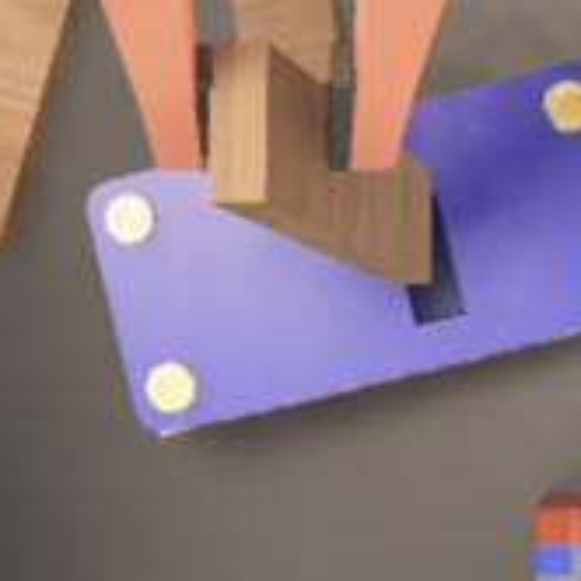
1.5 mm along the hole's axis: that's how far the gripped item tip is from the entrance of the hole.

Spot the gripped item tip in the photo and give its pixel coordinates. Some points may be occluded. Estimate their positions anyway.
(410, 227)
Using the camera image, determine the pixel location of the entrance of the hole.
(426, 260)
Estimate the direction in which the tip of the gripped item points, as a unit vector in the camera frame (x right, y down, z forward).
[0.27, 0.14, 0.95]
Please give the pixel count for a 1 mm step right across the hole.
7.8
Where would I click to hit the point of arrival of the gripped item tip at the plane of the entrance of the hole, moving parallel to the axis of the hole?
(411, 227)
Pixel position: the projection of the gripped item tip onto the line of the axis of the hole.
(425, 260)
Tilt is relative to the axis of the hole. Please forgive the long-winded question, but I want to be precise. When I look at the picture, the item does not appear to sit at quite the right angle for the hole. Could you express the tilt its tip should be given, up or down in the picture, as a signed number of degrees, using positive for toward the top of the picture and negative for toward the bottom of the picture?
+7°
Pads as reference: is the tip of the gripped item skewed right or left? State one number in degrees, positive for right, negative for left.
17
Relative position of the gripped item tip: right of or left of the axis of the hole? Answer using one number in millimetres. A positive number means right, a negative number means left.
-2
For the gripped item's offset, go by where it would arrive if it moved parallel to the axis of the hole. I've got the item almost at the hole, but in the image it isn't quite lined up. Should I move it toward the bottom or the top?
bottom
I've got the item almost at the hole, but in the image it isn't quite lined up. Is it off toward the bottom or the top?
top
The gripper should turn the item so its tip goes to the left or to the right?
So the tip goes to the left.
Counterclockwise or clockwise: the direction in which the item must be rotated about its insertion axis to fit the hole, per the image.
counterclockwise
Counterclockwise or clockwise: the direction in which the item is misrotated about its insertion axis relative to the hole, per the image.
clockwise
